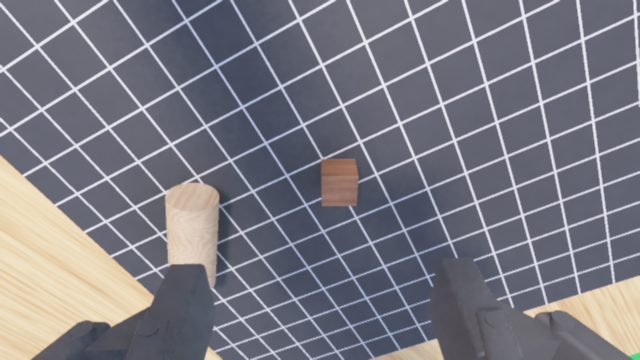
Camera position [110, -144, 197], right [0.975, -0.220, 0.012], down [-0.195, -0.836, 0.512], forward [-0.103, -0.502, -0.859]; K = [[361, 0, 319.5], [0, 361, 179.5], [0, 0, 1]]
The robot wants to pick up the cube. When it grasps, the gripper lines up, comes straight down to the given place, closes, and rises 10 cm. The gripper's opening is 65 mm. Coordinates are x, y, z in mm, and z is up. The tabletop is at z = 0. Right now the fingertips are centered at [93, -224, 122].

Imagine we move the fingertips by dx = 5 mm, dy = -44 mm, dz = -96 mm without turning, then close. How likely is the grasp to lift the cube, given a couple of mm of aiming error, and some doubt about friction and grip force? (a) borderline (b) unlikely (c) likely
b
